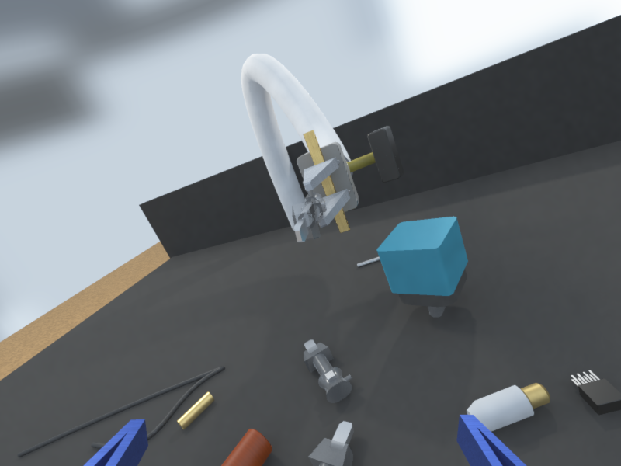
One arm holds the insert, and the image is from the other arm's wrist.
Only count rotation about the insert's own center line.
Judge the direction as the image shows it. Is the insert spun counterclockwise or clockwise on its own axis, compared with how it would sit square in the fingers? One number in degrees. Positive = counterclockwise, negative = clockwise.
-9
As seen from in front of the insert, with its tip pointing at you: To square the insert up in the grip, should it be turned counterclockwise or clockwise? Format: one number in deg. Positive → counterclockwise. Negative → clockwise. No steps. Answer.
9
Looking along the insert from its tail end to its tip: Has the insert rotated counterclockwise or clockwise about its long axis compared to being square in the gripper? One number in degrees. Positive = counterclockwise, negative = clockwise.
9
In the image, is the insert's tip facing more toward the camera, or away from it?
toward
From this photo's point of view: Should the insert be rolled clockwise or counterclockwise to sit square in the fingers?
counterclockwise
